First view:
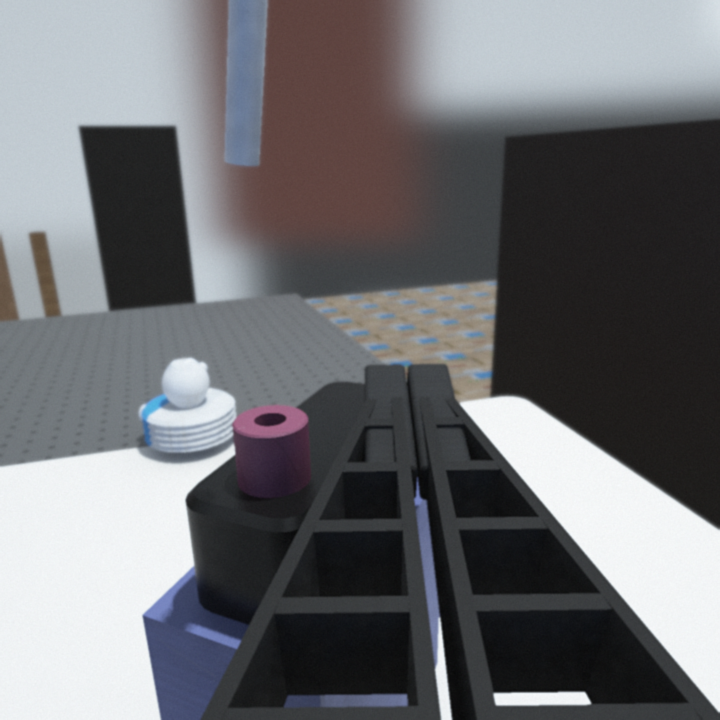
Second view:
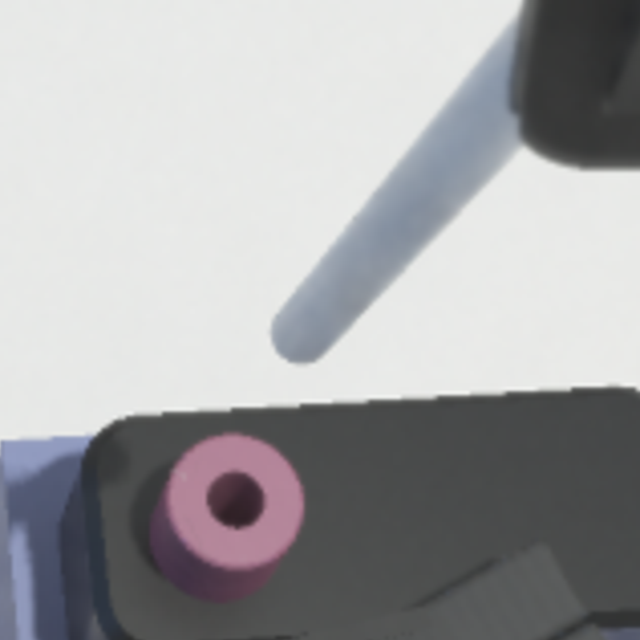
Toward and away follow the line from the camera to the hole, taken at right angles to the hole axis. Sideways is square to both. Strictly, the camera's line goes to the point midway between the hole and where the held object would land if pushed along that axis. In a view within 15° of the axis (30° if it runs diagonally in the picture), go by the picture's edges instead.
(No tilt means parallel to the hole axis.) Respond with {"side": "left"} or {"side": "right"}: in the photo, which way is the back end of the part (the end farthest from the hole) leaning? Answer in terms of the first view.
{"side": "right"}

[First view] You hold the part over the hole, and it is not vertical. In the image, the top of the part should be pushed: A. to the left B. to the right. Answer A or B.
A

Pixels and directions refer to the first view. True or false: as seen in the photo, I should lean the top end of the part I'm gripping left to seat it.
True

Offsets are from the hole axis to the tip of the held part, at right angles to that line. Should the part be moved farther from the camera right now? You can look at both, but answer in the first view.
Yes

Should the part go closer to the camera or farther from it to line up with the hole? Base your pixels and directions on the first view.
Farther

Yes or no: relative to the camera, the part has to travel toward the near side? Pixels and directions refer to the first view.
No

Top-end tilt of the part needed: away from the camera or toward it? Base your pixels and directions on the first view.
The top end needs tilting 7.8° away from the camera.

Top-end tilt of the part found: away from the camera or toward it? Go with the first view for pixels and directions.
The top end is tilted 7.8° toward the camera.

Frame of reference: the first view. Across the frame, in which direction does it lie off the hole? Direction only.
left
